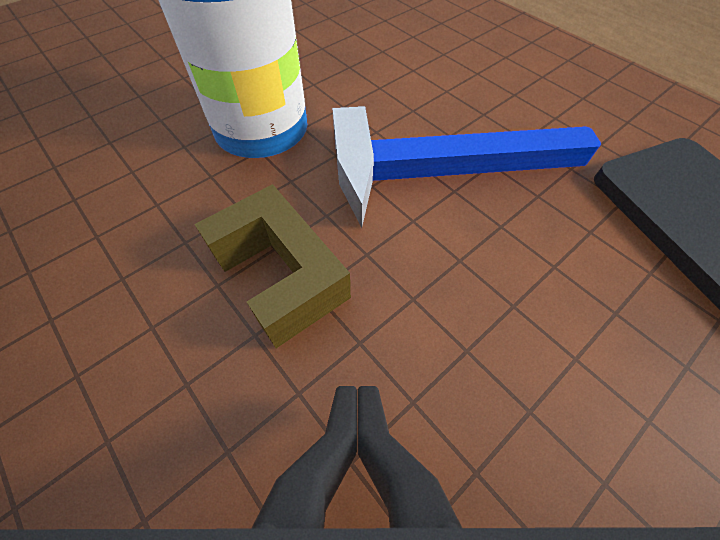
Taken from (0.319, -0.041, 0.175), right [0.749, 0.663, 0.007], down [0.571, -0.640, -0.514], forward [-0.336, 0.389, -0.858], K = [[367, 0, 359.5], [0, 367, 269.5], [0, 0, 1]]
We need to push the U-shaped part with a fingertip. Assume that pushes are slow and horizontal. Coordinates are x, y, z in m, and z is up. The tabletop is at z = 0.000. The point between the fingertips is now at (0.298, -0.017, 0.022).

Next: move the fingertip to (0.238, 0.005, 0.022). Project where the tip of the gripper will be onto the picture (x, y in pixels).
(294, 276)

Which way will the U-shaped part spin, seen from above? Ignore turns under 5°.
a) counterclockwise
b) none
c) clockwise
b

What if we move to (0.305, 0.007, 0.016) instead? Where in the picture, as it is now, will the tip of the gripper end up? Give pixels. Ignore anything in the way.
(405, 368)
